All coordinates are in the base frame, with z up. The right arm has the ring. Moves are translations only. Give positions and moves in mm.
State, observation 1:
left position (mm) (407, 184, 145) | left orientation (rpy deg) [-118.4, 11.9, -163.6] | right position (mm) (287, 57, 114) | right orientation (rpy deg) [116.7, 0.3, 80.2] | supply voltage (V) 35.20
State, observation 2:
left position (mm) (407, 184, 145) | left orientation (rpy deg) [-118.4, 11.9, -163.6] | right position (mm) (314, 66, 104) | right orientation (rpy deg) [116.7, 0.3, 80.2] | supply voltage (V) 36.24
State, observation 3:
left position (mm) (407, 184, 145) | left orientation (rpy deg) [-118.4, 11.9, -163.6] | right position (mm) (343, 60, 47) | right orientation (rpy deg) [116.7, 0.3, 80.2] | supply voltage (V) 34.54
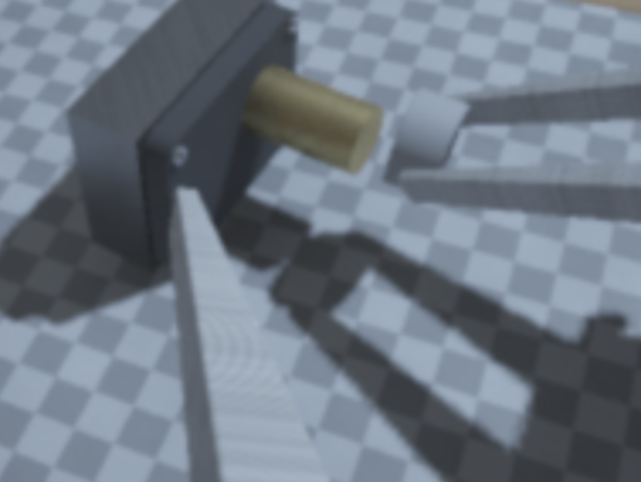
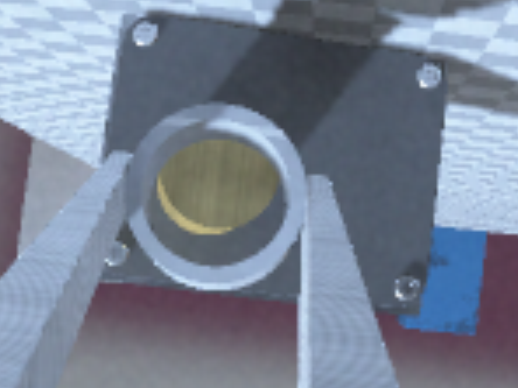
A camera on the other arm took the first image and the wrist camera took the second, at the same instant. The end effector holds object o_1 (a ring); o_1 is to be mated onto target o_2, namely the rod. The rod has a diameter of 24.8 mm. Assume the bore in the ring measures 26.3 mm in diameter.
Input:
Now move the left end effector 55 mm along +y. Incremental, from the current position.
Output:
(0, 55, 0)
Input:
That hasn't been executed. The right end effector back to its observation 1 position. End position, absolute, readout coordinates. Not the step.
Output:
(287, 57, 114)
